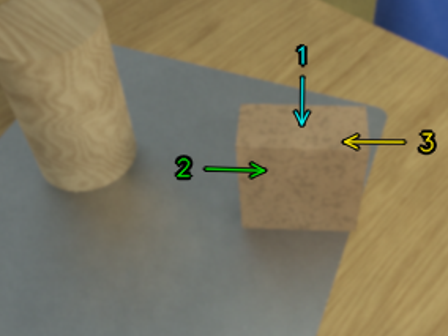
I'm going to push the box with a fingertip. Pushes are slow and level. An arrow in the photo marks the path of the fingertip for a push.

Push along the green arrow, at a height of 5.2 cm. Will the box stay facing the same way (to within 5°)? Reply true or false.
false
